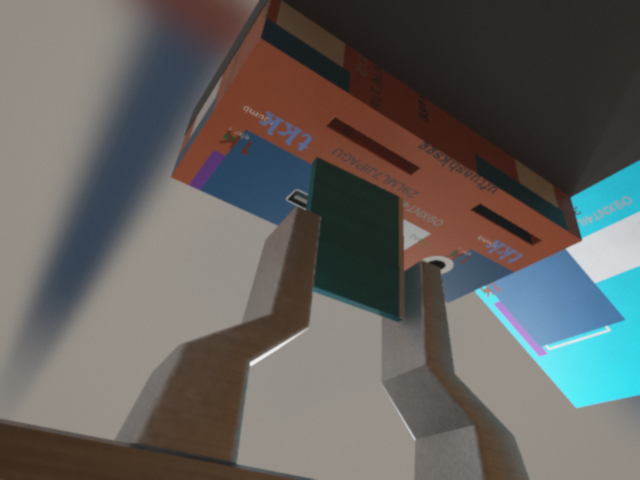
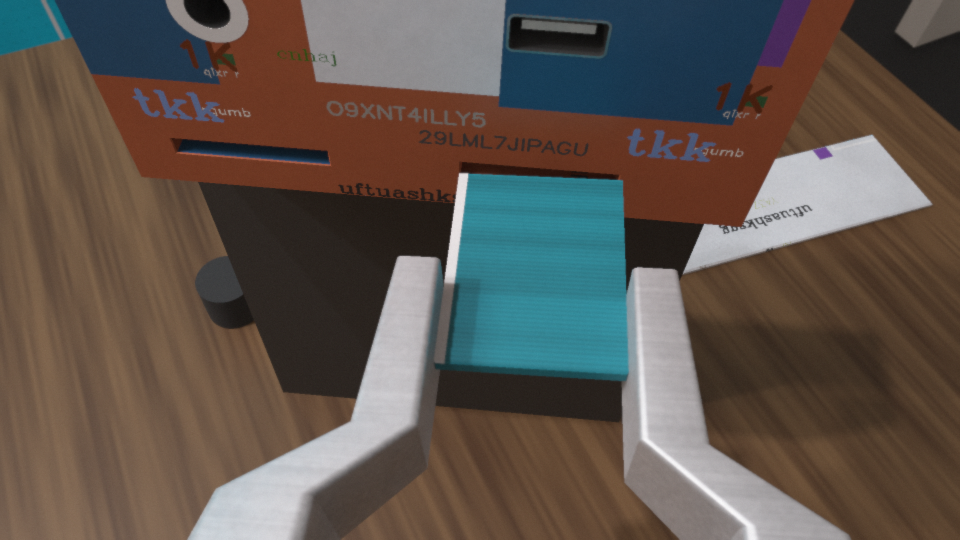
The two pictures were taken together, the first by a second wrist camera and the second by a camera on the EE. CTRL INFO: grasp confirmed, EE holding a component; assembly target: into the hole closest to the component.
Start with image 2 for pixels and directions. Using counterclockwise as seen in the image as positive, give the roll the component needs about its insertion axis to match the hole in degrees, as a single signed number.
-3

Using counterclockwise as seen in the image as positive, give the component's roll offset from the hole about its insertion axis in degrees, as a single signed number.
3

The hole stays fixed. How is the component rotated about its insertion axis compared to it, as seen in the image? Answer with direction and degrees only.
counterclockwise 3 degrees

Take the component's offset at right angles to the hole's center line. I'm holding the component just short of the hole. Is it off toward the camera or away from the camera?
It's off toward the camera.
